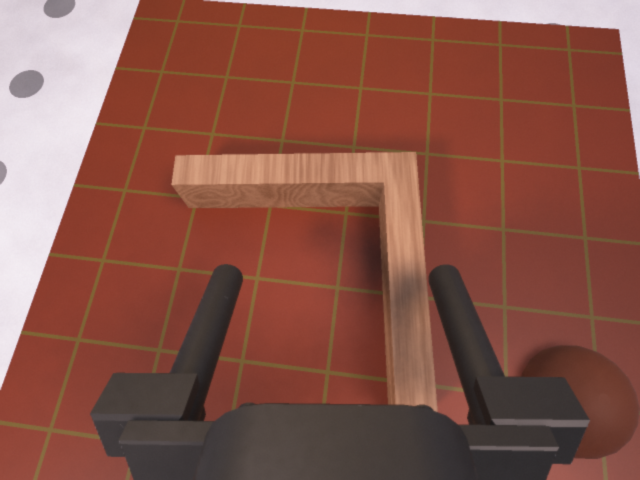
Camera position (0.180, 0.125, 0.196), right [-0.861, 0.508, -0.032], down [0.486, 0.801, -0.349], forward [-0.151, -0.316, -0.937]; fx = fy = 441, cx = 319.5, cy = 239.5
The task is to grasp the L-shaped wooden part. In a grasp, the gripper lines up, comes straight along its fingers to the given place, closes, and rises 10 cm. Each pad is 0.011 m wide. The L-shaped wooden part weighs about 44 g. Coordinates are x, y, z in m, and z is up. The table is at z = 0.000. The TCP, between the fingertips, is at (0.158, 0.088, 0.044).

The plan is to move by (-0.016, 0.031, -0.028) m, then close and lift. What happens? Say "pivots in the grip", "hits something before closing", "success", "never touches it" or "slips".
success
